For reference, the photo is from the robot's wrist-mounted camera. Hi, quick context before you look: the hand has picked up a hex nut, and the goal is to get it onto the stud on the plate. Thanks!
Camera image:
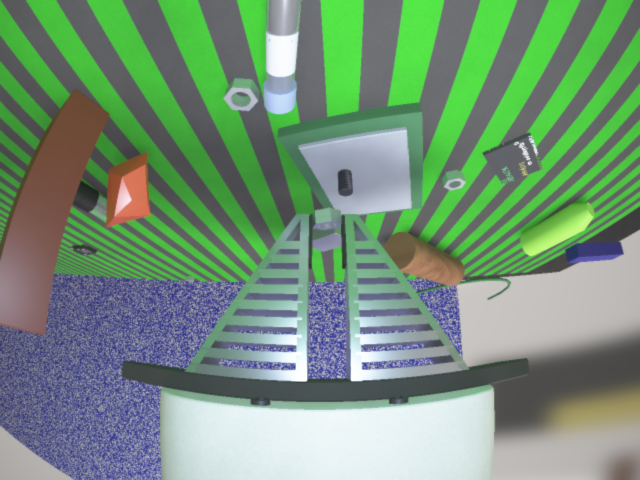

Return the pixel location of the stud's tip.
(345, 192)

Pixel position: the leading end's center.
(325, 212)

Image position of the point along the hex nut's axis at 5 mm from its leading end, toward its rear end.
(327, 225)

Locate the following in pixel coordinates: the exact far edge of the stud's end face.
(345, 196)

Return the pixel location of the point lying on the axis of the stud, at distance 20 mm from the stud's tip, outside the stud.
(347, 240)

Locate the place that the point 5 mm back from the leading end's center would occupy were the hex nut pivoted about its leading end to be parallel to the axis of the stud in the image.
(326, 225)

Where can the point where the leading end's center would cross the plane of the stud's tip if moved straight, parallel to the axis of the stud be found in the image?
(325, 187)

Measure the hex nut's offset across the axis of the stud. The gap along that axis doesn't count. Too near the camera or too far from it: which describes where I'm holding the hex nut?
Too near the camera.

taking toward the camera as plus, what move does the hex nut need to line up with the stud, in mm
-4.5 mm

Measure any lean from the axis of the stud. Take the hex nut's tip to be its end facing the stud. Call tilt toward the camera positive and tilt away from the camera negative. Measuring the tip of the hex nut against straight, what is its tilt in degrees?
+8°

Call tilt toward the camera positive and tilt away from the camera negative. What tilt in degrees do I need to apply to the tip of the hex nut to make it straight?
-8°

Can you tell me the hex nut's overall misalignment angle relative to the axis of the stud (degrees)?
9 degrees
